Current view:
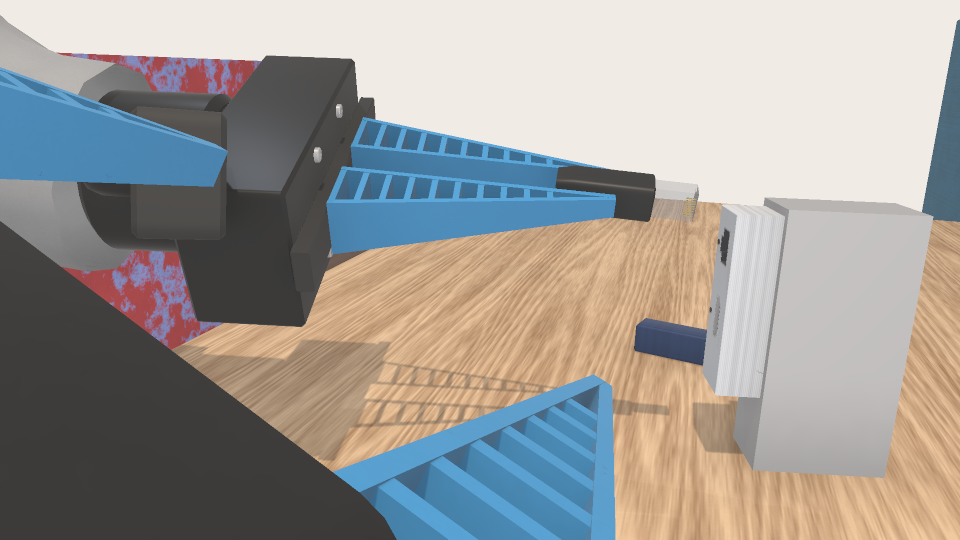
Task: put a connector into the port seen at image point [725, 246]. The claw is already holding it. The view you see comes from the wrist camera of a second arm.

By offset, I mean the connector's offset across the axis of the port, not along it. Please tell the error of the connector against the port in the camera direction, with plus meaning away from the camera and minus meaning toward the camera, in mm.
-3.0 mm
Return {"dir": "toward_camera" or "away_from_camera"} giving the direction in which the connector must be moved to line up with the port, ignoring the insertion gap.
{"dir": "away_from_camera"}
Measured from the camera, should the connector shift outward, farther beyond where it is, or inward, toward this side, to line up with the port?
Outward
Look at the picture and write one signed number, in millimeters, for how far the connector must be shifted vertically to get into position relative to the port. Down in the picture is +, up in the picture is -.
+15.0 mm
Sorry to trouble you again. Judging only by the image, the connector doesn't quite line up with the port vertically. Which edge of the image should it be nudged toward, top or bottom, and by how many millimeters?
Bottom, 15.0 mm
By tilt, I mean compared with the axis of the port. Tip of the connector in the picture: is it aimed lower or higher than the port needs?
lower
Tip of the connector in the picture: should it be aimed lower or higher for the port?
higher
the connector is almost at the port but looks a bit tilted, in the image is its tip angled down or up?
its tip is angled down.
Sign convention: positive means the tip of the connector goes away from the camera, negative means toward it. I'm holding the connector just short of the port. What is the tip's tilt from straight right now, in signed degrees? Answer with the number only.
-4.0
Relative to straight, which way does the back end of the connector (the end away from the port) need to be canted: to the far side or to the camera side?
Camera side
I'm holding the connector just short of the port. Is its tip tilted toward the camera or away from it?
Toward the camera.
